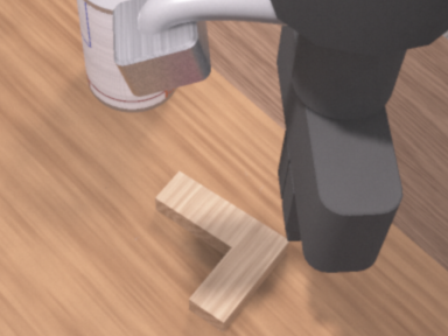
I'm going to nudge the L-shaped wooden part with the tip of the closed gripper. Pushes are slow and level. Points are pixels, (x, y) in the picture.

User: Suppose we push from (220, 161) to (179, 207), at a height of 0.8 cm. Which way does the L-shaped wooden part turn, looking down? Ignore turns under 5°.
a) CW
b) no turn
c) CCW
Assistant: c
